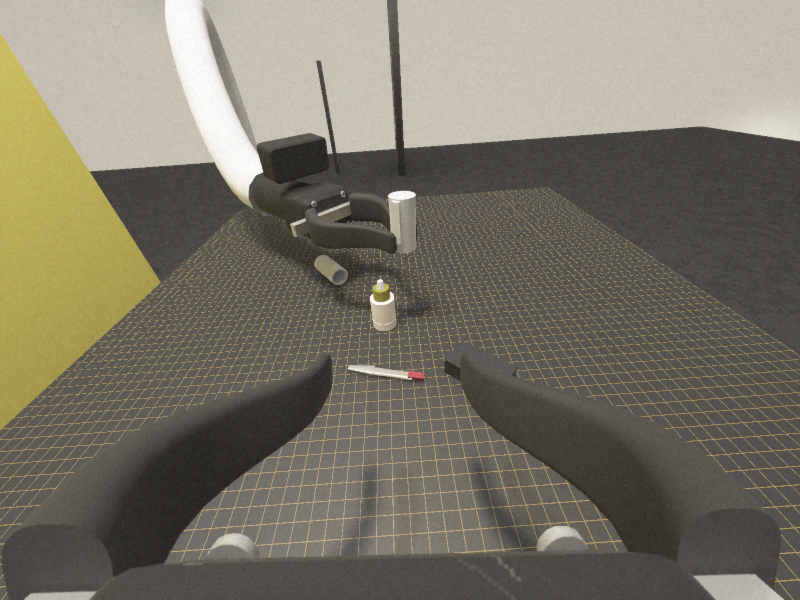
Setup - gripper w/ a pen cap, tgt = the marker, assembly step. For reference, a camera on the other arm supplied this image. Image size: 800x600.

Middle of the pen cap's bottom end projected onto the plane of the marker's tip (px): [405, 272]
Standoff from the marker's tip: 23.7 mm
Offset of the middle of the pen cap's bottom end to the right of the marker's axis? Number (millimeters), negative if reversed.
22.1
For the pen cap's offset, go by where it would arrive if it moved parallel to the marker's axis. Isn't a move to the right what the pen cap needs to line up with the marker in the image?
No
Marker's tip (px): [380, 281]
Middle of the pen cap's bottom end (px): [404, 247]
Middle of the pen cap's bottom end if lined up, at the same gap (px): [377, 255]
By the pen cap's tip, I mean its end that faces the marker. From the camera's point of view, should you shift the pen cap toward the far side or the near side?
The near side
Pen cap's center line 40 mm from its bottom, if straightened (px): [401, 198]
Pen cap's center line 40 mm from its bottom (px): [402, 198]
